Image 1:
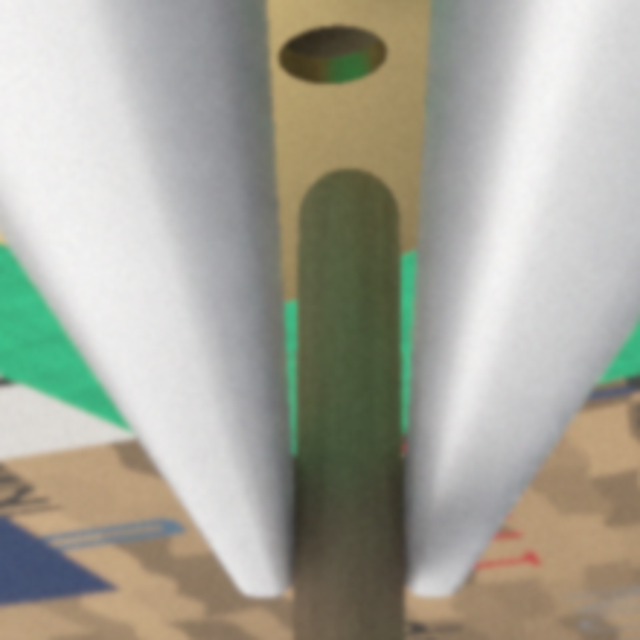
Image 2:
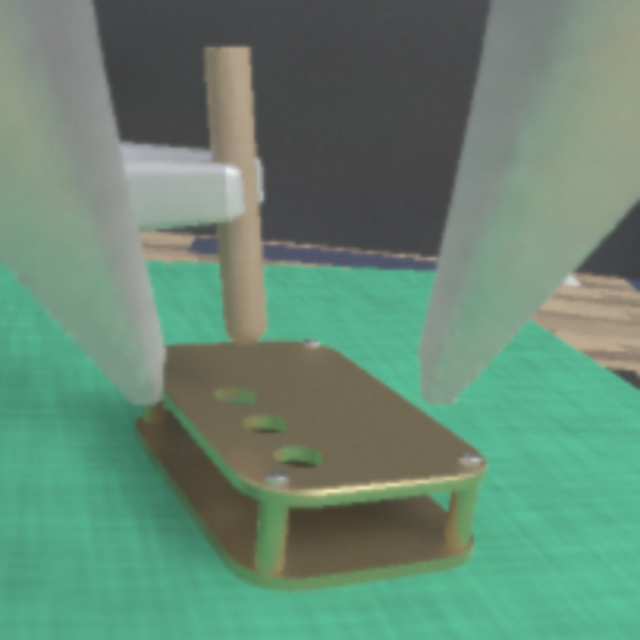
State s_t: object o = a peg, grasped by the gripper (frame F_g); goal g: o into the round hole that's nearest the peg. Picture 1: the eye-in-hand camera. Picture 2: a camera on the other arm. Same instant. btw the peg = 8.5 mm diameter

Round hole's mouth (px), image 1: (332, 55)
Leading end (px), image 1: (349, 178)
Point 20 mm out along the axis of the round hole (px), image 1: (348, 272)
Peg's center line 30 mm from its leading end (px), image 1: (349, 504)
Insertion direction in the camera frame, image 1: [-0.07, -0.95, 0.29]
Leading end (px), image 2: (246, 343)
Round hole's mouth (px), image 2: (236, 395)
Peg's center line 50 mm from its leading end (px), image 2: (229, 92)
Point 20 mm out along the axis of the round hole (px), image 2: (244, 300)
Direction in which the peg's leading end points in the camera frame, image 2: [0.05, 0.94, 0.33]
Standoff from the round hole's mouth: 11 mm
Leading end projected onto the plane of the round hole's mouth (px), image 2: (242, 395)
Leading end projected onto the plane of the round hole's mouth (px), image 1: (340, 62)

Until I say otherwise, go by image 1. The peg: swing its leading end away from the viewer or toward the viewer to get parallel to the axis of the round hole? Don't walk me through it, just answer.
Toward

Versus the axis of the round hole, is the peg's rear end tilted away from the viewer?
No

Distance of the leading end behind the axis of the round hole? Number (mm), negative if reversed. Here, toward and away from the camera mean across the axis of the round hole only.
1

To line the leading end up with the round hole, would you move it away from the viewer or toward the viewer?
Toward

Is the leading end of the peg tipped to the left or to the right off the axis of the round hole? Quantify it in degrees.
Right, 4 degrees

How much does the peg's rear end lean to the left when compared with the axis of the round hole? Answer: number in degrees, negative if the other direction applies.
4

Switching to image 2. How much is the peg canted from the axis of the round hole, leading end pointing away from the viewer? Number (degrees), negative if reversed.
1
